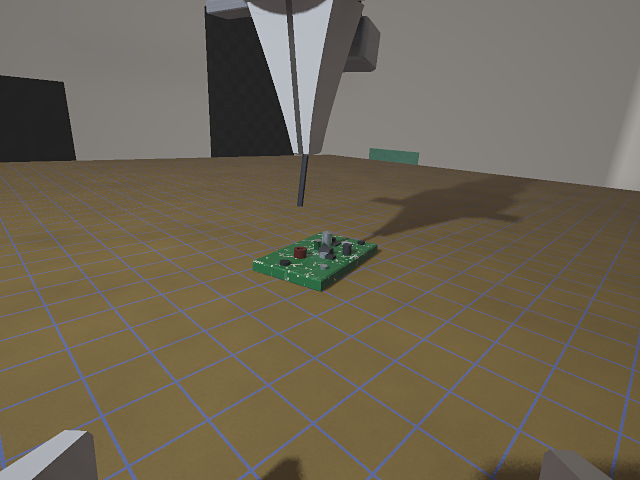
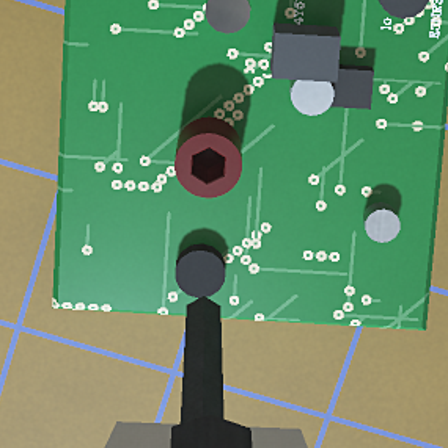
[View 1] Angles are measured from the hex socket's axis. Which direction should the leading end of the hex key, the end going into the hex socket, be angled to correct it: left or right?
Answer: right
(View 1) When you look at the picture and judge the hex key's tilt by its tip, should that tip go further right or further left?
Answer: The tip should go further right.
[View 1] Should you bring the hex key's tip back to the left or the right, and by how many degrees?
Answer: The right, 4.6°
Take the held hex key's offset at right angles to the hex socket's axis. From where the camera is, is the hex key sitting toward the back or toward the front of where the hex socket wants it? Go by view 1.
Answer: front
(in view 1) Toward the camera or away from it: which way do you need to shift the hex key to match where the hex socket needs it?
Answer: Away
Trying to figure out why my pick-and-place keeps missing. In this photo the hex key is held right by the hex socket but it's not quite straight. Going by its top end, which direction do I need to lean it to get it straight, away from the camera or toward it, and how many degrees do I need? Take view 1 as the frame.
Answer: Toward the camera, 6.0°
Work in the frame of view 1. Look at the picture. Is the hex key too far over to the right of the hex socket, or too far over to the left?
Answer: left
